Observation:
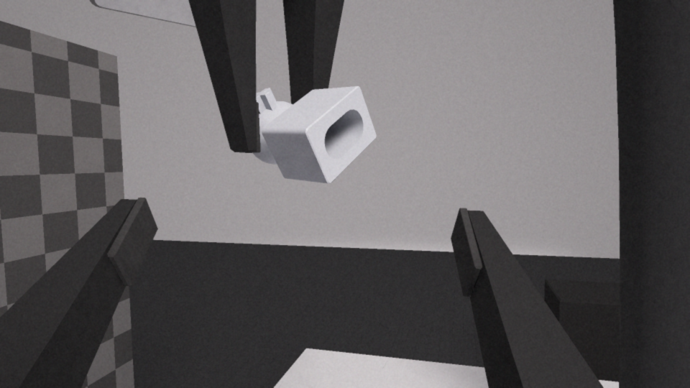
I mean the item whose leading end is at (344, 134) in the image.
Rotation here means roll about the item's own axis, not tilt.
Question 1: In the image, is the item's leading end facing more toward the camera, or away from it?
toward
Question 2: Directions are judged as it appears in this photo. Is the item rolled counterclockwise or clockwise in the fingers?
counterclockwise
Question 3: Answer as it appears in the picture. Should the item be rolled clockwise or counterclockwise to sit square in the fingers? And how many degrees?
clockwise, 30°
